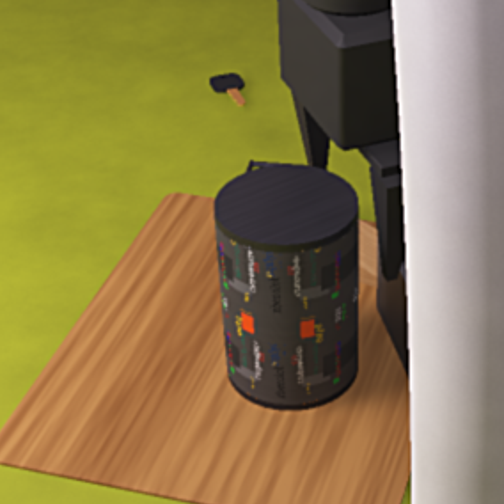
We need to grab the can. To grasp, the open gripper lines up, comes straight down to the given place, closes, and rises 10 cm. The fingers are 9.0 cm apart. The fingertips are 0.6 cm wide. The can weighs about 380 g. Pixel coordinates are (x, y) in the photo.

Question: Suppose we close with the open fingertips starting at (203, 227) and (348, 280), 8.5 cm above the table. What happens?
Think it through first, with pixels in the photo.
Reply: Way in: clear.
The fingers overlap it by 2.5 cm from their tips.
Width at the pads: 7.2 cm
Once gripped, the pads press on it about 10° from head-on.
Weight: about 380 g
Center of mass: (289, 288), 1.1 cm horizontally from the middle of where it's gripped
The pads can hold that.
Answer: It's held firmly, and lifts cleanly.
